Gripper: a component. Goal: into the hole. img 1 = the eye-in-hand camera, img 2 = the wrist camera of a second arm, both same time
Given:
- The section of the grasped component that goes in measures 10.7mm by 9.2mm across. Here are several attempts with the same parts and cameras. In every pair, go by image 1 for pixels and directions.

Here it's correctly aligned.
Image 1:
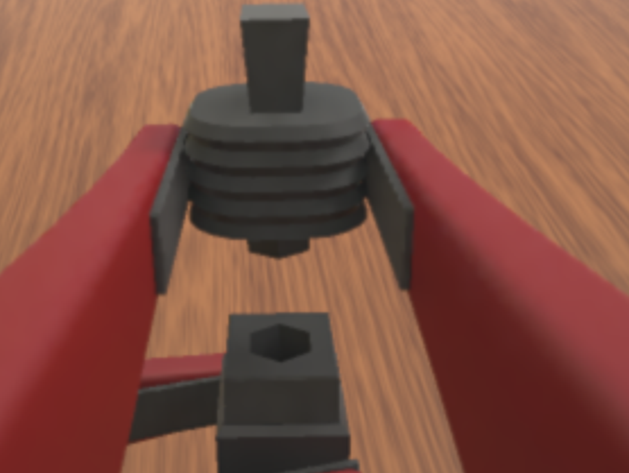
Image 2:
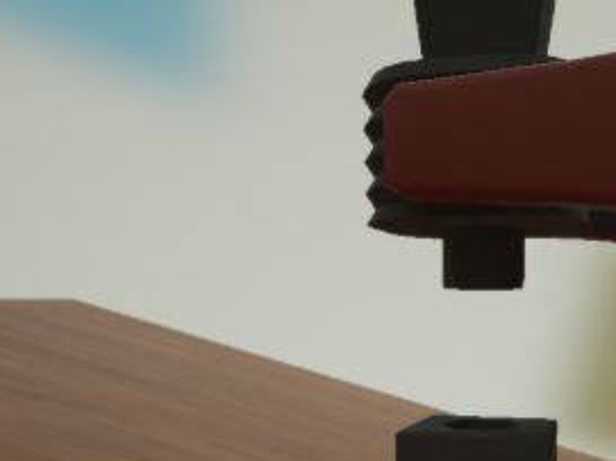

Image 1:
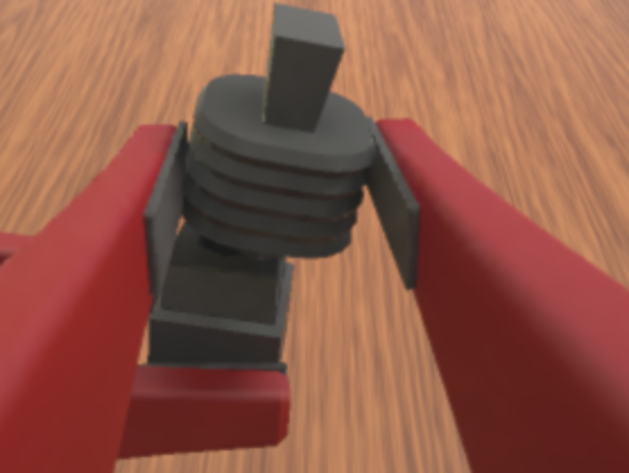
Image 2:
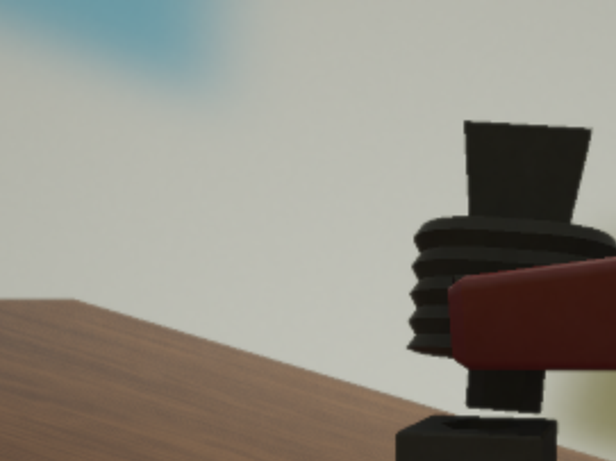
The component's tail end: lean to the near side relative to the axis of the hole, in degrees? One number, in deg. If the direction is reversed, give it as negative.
4
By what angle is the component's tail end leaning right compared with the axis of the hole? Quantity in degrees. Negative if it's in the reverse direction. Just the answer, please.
7
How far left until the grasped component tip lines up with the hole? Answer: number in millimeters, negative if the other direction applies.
4.2
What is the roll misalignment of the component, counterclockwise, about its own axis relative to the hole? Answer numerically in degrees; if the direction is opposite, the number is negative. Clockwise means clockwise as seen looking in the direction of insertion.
7

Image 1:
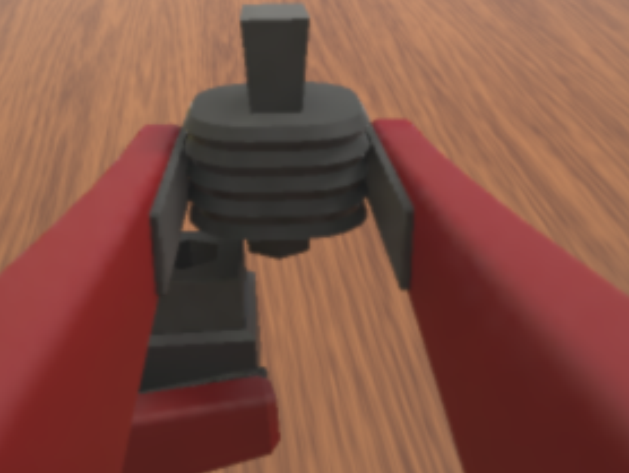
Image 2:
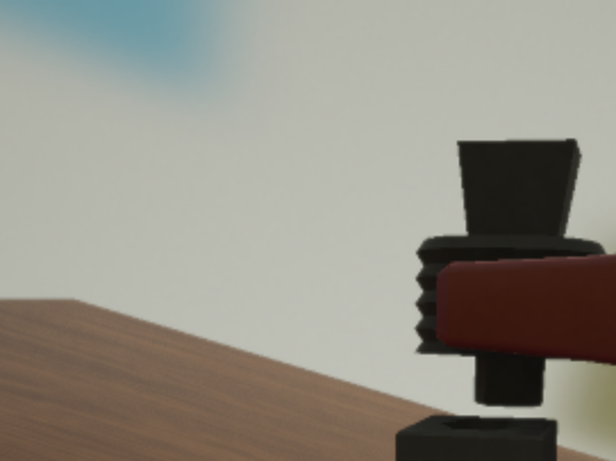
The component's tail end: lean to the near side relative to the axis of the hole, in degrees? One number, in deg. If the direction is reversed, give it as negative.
2
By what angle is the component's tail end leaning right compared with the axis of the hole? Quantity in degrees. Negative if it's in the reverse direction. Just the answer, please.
2
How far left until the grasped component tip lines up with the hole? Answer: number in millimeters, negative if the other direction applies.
14.1
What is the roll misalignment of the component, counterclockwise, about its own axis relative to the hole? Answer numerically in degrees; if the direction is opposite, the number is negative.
0

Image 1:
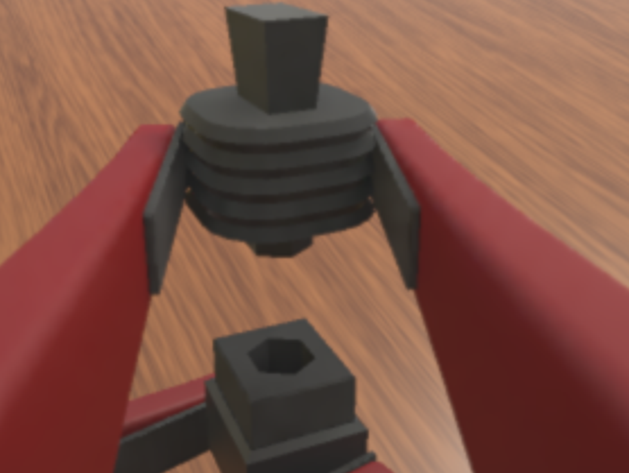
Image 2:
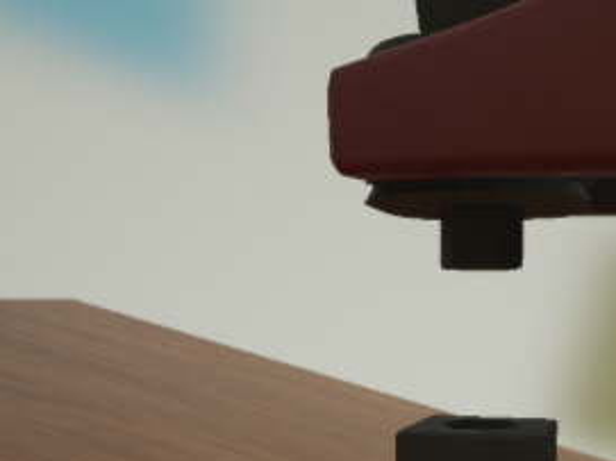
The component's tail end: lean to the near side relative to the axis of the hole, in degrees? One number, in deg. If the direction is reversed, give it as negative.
0
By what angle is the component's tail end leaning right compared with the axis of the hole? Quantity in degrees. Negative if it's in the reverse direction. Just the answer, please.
0
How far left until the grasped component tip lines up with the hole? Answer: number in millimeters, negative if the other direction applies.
-0.1
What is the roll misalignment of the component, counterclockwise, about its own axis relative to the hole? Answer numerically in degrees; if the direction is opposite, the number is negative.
0

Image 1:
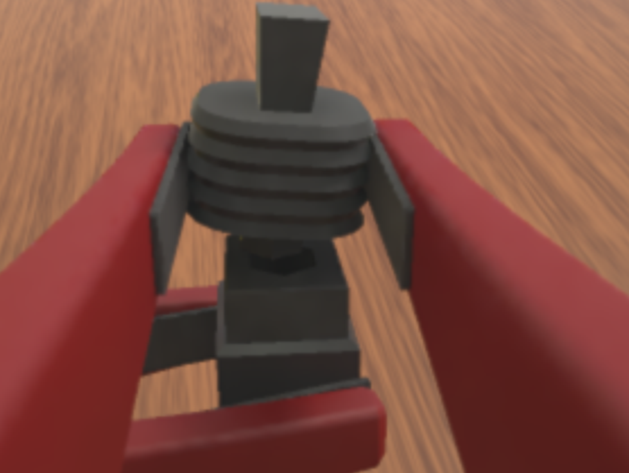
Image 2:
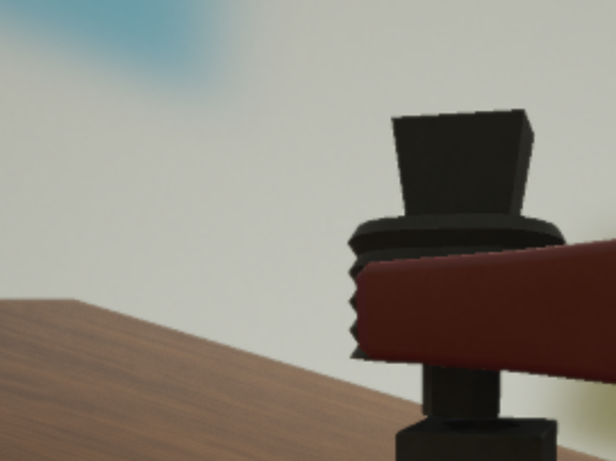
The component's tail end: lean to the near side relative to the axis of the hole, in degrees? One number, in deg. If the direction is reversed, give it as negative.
-1
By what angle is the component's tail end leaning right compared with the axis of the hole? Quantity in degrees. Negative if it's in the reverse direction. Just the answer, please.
6
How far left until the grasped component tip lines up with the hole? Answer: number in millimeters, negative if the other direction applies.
-1.8
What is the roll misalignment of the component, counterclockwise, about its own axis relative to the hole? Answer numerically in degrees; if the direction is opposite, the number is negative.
0
